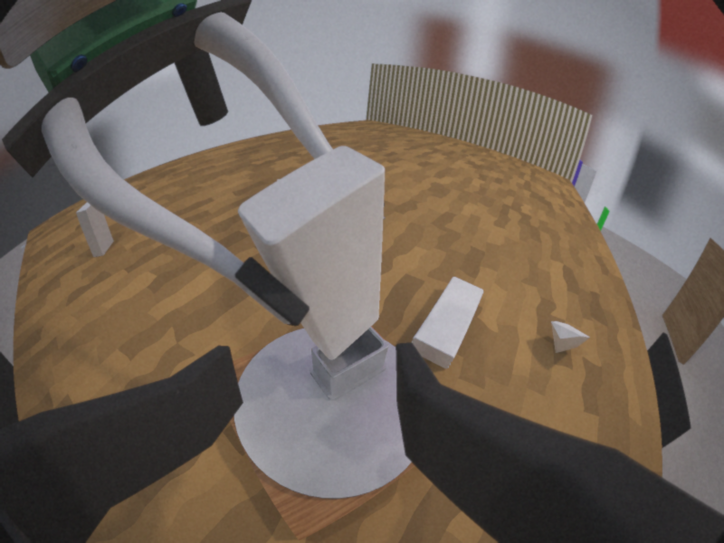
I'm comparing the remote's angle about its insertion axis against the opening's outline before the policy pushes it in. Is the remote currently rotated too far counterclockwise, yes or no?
Yes.

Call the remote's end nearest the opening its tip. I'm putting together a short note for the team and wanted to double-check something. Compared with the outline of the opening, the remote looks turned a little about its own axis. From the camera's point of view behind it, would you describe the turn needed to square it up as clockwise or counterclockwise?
Clockwise

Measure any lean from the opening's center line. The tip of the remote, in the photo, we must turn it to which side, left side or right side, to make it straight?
left

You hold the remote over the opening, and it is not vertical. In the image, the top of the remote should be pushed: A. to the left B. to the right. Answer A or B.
B

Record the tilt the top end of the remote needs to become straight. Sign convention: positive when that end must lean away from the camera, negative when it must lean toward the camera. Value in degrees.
20°

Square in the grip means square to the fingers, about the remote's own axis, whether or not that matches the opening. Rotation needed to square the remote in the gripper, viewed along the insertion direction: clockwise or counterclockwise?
Counterclockwise

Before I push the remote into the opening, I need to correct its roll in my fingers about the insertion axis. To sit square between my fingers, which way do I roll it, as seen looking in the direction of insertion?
Counterclockwise

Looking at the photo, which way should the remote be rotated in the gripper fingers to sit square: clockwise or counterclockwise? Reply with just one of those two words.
counterclockwise

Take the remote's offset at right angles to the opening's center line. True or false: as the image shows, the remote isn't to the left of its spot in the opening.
False

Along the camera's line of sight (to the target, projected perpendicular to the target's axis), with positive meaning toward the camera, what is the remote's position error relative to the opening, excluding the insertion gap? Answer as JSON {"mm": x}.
{"mm": 2}
